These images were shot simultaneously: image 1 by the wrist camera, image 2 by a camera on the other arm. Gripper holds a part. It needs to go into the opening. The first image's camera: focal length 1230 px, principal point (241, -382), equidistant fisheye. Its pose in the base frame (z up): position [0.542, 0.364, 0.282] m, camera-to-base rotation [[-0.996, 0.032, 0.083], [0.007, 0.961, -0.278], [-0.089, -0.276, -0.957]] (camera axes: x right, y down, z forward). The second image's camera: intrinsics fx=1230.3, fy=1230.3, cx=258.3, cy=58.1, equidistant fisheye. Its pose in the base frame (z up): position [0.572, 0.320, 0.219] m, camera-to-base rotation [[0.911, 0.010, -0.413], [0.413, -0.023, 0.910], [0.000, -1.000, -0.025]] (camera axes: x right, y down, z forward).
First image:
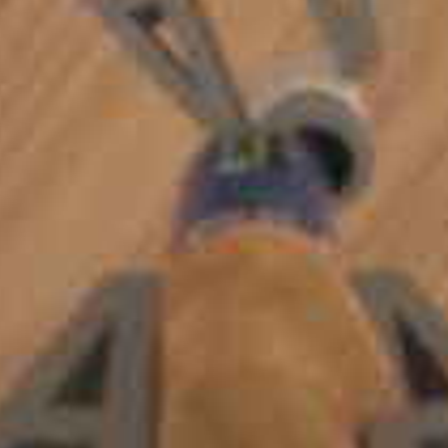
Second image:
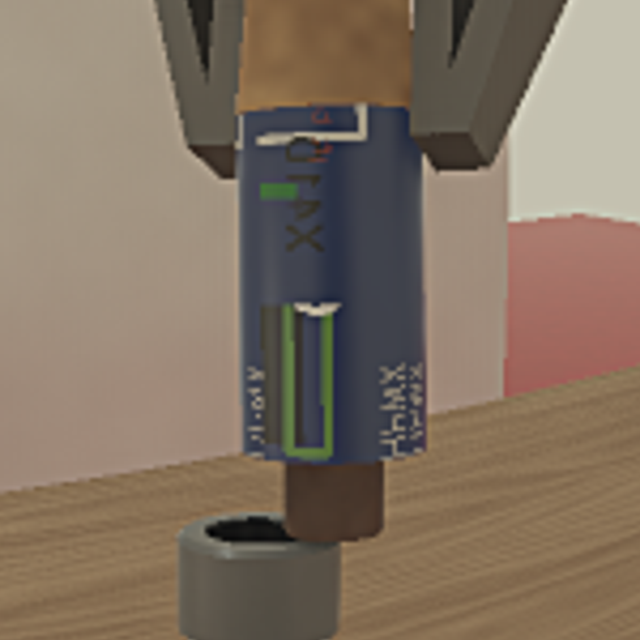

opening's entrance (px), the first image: (312, 165)
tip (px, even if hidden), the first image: (252, 173)
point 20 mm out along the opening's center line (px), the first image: (322, 261)
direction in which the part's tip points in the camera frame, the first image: [0.00, 0.12, 0.99]
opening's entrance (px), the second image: (258, 530)
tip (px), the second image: (334, 531)
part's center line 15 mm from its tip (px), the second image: (331, 269)
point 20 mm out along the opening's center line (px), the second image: (258, 185)
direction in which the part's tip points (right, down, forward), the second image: [0.01, 0.99, -0.15]
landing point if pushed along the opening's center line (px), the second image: (334, 535)
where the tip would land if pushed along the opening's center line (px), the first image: (252, 172)
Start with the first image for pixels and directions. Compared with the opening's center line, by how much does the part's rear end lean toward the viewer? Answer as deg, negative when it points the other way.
-1.5
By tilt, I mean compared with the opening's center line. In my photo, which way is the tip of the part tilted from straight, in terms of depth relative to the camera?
Toward the camera
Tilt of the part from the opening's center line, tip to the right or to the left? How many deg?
1.4 degrees left
